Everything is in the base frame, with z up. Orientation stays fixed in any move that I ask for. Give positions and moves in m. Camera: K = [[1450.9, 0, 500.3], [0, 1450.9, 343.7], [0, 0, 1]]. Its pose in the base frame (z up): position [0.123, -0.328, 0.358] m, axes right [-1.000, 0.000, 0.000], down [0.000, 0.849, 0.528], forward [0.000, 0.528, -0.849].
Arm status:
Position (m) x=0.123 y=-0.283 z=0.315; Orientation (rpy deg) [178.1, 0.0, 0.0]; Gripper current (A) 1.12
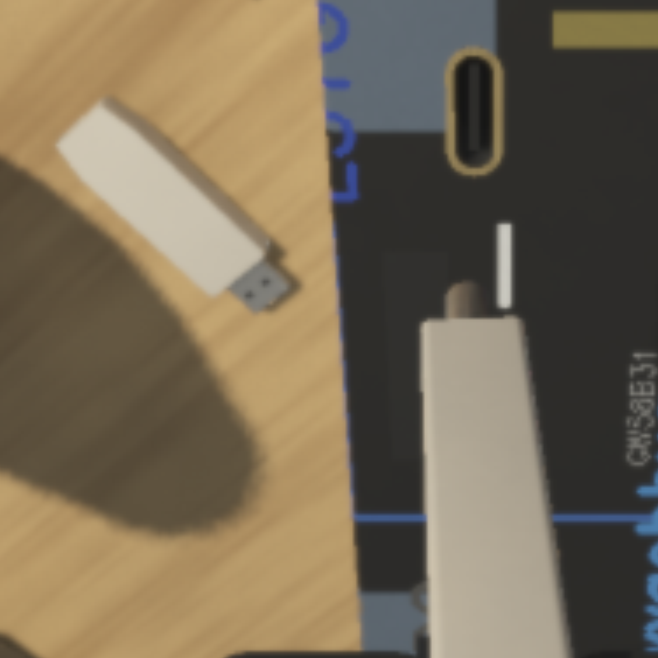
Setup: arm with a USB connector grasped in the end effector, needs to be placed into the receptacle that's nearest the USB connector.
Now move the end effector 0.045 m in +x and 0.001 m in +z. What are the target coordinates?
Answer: x=0.168 y=-0.283 z=0.316
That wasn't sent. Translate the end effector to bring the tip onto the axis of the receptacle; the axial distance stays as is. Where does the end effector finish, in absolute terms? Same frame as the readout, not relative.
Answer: x=0.123 y=-0.287 z=0.315
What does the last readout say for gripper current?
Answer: 1.12 A
